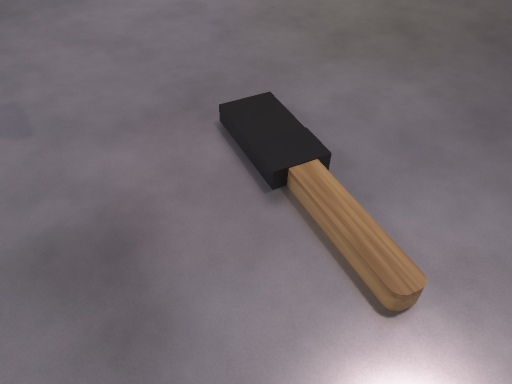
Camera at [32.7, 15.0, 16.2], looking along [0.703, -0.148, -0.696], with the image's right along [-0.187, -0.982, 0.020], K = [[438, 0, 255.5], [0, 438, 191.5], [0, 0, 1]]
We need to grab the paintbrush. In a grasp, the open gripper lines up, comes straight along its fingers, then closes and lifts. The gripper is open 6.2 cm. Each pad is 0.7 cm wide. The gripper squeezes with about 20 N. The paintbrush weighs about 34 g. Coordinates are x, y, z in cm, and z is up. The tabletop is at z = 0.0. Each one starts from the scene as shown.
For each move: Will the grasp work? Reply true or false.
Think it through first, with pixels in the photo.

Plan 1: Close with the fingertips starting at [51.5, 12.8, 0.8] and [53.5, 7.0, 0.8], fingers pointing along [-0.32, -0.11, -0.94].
Open fingertips: [225, 154] and [316, 123]
Their height above the table: 0.8 cm
Way in: clear.
The fingers overlap it by 0.6 cm from their tips.
Width at the pads: 3.5 cm
Once gripped, the pads press on it head-on.
Weight: about 34 g
Center of mass: [300, 169]
The pads can hold that.
Answer: true

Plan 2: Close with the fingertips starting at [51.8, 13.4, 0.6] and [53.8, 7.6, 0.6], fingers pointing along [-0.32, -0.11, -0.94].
Open fingertips: [214, 154] and [305, 123]
Their height above the table: 0.6 cm
Way in: clear.
The fingers overlap it by 0.7 cm from their tips.
Width at the pads: 3.5 cm
Once gripped, the pads press on it head-on.
Weight: about 34 g
Center of mass: [300, 169]
The pads can hold that.
Answer: true

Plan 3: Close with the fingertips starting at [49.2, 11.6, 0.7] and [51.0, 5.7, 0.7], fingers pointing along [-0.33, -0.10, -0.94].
Open fingertips: [253, 180] and [350, 148]
Their height above the table: 0.7 cm
Way in: clear.
The fingers overlap it by 0.8 cm from their tips.
Width at the pads: 3.5 cm
Once gripped, the pads press on it head-on.
Weight: about 34 g
Center of mass: [300, 169]
The pads can hold that.
Answer: true

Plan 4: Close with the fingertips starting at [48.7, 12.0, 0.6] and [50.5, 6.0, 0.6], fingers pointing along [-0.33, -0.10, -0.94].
Open fingertips: [249, 189] and [347, 156]
Their height above the table: 0.6 cm
Way in: clear.
The fingers overlap it by 0.9 cm from their tips.
Width at the pads: 3.5 cm
Once gripped, the pads press on it head-on.
Weight: about 34 g
Center of mass: [300, 169]
The pads can hold that.
Answer: true

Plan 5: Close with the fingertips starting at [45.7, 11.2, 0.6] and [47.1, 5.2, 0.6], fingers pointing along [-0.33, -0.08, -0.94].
Open fingertips: [276, 231] and [385, 196]
Their height above the table: 0.6 cm
Way in: clear.
The fingers overlap it by 0.8 cm from their tips.
Width at the pads: 1.8 cm
Once gripped, the pads press on it head-on.
Weight: about 34 g
Center of mass: [300, 169]
The pads can hold that.
Answer: true
